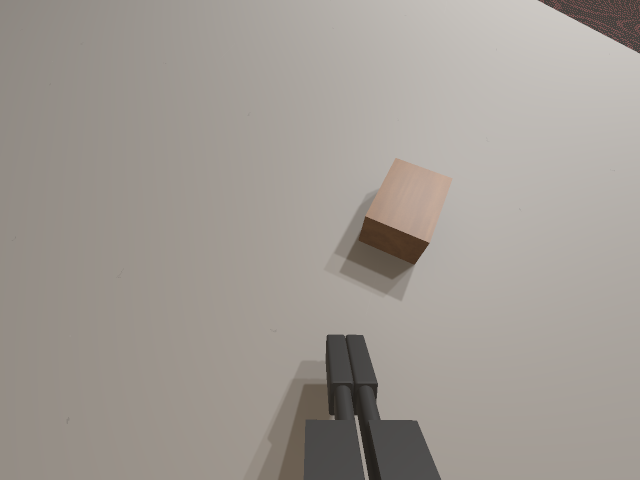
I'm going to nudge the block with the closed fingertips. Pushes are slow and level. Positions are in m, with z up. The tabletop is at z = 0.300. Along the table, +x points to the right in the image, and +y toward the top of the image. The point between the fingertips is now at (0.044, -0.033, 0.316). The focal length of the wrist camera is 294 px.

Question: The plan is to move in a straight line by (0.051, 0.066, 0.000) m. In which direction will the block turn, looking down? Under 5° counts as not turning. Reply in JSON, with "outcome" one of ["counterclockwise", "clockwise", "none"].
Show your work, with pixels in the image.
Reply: The push goes from (344, 348) to (420, 239).
In the image, it goes mostly up.
The center of mass is at (404, 209).
The push's line passes right of the center of mass.
Pushing up, right of the center of mass, turns it counterclockwise.
Answer: {"outcome": "counterclockwise"}
